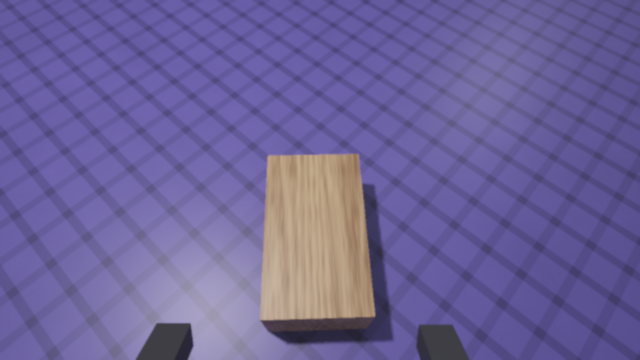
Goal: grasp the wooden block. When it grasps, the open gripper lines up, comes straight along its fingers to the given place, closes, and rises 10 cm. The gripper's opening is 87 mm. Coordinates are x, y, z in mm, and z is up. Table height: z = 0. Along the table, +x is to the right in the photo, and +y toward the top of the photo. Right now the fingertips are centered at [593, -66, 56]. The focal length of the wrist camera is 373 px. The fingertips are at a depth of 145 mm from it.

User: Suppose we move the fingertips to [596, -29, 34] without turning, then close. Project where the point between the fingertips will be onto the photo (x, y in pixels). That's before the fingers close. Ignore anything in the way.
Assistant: [314, 260]

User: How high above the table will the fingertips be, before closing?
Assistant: 34 mm

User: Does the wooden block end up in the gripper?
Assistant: Yes

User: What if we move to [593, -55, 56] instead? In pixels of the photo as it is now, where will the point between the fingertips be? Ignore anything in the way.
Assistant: [306, 304]

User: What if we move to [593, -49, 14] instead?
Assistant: [307, 312]
